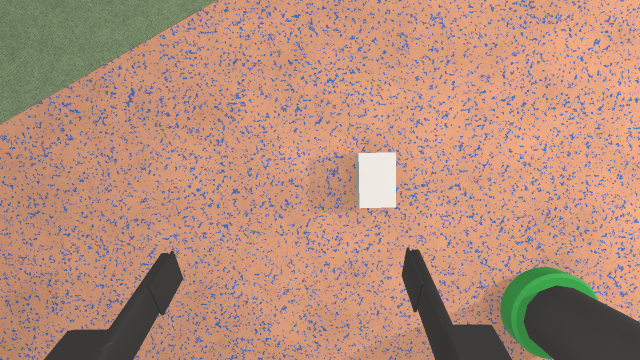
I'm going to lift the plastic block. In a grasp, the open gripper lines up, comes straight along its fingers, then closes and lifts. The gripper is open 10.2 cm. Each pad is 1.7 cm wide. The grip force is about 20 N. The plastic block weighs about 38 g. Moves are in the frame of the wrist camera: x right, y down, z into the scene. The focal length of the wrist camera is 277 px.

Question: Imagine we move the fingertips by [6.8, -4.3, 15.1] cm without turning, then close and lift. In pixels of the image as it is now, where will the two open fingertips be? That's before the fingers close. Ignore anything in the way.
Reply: [323, 175] and [425, 174]

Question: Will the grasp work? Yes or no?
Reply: Yes

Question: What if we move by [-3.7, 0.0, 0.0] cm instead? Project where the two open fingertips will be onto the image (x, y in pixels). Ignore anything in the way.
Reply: [97, 264] and [321, 261]

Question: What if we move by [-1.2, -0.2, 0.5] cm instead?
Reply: [159, 257] and [375, 254]

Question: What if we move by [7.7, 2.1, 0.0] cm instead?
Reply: [348, 311] and [573, 308]

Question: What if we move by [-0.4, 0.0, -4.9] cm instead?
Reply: [73, 318] and [441, 314]

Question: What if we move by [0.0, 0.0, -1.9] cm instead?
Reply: [153, 280] and [418, 276]

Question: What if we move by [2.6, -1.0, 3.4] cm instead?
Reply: [254, 228] and [431, 226]

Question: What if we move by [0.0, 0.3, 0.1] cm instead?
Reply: [179, 271] and [403, 268]
